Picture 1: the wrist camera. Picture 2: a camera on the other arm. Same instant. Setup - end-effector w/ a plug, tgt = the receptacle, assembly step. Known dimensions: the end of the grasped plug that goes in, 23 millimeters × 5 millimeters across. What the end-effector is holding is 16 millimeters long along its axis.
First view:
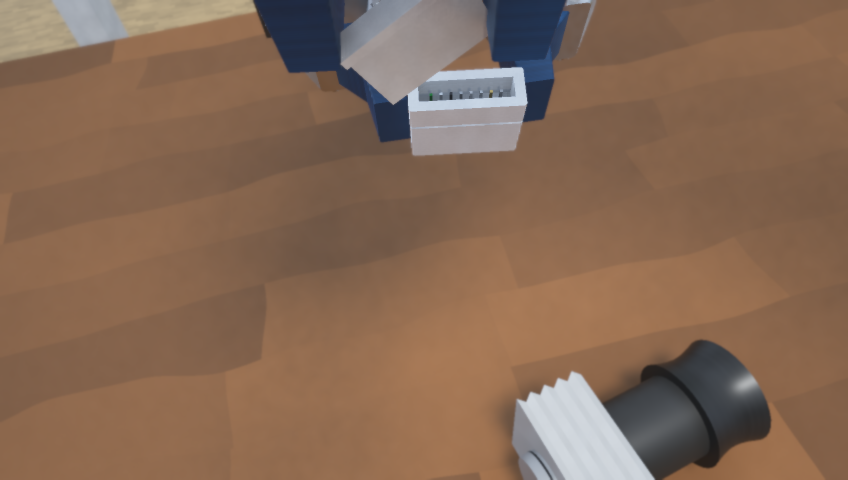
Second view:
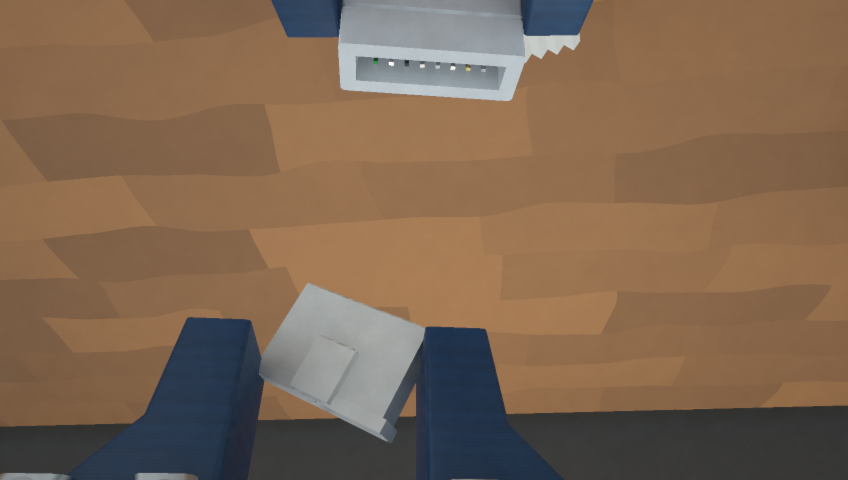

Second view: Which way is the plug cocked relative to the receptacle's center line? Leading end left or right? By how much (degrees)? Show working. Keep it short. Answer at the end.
Leading end at (370, 310)
10 mm back along its center line: (338, 366)
If it were straight, that would be at (367, 373)
The difference has a component of 28.8 px left
At about 6.58 px/mm, that's 28.8 / 6.58 = 4.4 mm
Its tail end leans asin(4.4 / 10) = 26° that way, so its leading end points right
Answer: 26 degrees right
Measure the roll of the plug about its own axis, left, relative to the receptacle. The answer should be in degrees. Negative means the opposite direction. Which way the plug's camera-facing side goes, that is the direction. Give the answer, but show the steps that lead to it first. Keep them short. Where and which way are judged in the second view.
Across its leading end, its midline runs from (314, 288) to (433, 334)
Matched to the receptacle, that would run from (307, 278) to (434, 344)
So it's rolled about 21° left
Answer: 21
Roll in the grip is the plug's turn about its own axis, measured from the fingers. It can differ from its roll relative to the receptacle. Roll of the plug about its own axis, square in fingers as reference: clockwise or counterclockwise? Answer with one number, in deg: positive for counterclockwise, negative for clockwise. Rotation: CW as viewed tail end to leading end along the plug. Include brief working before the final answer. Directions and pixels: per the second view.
Across its leading end, its midline runs from (314, 288) to (433, 334)
Square in the fingers, that would run from (307, 278) to (434, 344)
So it's rolled about 21° counterclockwise
Answer: 21
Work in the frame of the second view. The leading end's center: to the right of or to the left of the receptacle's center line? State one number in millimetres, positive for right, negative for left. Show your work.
Leading end at (370, 310), receptacle at (429, 73)
Gap along the axis ≈ 34.8 mm
Pushed straight in, it lands at (380, 130)
Its miss has a component of 47.6 px left
Scale that way ≈ 5.81 px/mm
Offset = 47.6 / 5.81 = 8.2 mm
Answer: -8.2
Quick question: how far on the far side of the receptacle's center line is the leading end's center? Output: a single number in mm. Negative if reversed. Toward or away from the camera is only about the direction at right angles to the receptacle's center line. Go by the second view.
15.9
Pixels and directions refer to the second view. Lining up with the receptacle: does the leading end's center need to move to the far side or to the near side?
near side
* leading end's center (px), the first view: (439, 58)
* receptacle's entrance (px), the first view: (466, 89)
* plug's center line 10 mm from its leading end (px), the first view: (413, 28)
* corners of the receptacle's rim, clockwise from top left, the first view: (417, 81), (513, 76), (515, 96), (418, 101)
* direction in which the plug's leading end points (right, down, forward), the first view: [0.45, 0.25, 0.85]
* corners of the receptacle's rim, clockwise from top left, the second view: (355, 56), (506, 66), (499, 90), (356, 80)
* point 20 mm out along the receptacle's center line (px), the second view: (428, 181)
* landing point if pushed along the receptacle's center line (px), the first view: (439, 149)
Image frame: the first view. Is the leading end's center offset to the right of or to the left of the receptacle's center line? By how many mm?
5.8 mm left
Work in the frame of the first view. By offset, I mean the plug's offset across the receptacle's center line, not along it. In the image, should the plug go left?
No
